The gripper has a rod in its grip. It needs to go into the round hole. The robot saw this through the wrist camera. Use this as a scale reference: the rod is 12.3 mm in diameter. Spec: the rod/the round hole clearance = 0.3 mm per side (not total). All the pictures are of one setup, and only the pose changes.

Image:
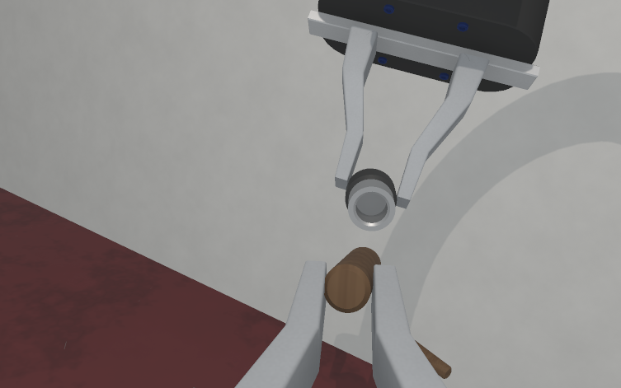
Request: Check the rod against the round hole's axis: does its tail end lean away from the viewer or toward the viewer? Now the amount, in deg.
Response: 19° toward
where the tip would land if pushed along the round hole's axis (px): (362, 229)

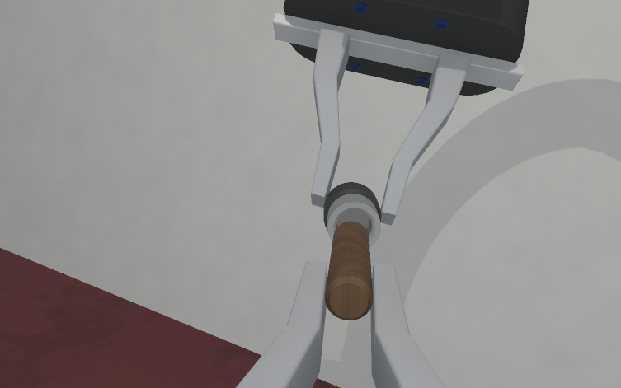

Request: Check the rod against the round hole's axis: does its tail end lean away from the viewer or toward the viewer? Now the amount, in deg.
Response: 1° toward
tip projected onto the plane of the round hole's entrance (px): (350, 230)

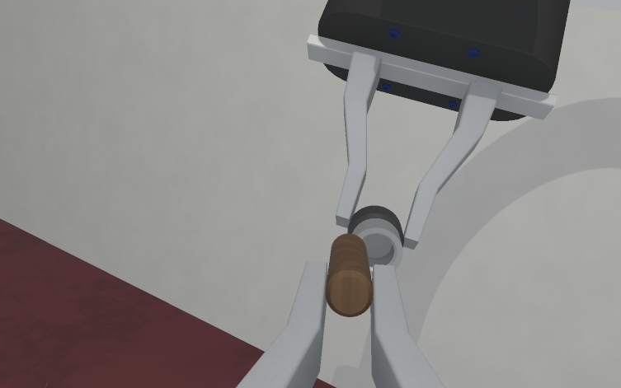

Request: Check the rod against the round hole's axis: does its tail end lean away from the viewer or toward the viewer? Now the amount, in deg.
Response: 8° toward
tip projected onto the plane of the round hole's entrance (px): (349, 240)

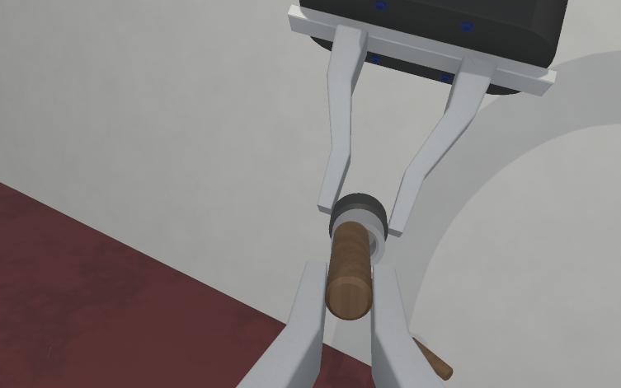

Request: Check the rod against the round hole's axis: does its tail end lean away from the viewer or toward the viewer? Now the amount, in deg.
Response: 6° toward
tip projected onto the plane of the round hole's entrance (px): (351, 235)

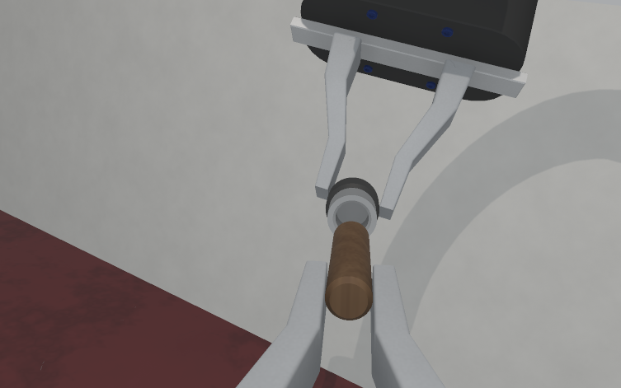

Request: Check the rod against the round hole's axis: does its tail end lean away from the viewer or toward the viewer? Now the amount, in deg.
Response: 0°
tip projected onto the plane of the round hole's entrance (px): (352, 218)
